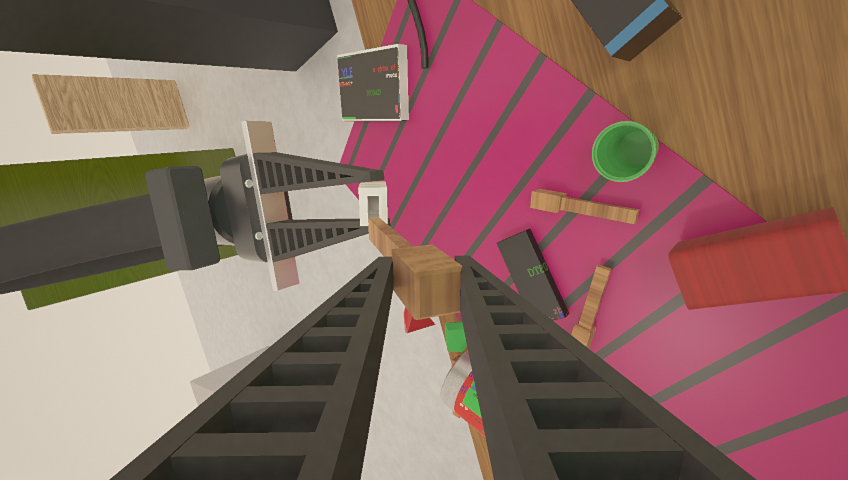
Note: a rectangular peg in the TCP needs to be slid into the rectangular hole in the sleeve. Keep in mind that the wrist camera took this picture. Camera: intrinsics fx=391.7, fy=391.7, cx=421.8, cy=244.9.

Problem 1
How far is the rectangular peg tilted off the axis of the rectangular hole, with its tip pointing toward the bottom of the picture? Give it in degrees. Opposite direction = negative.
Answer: -1

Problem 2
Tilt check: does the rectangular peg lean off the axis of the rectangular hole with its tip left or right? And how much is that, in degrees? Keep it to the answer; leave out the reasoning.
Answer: 13 deg left

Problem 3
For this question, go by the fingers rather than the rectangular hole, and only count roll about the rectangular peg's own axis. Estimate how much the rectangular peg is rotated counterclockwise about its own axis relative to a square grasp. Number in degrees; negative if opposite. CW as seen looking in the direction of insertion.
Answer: 0

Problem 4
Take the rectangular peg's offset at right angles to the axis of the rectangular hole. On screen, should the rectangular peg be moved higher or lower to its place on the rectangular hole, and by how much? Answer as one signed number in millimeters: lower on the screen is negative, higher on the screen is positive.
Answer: +8 mm

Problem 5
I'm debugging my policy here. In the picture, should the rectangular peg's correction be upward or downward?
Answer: Upward

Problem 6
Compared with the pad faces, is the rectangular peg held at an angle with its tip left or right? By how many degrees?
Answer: 20 deg left
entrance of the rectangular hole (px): [373, 206]
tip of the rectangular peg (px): [373, 228]
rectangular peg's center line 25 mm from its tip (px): [388, 242]
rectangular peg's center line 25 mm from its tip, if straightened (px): [373, 243]
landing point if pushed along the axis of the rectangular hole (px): [373, 225]
